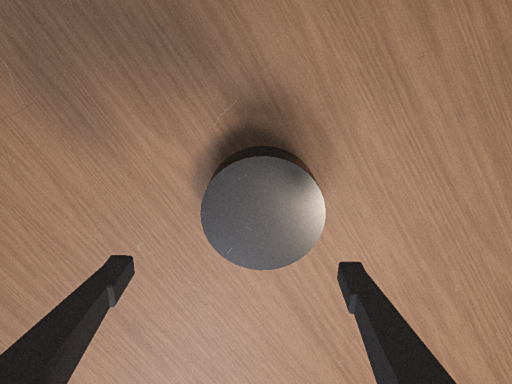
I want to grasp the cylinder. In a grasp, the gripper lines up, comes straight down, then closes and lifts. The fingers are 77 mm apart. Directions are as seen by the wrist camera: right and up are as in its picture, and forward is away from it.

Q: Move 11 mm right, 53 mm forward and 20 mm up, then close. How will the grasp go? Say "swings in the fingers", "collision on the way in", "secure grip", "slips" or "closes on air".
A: secure grip
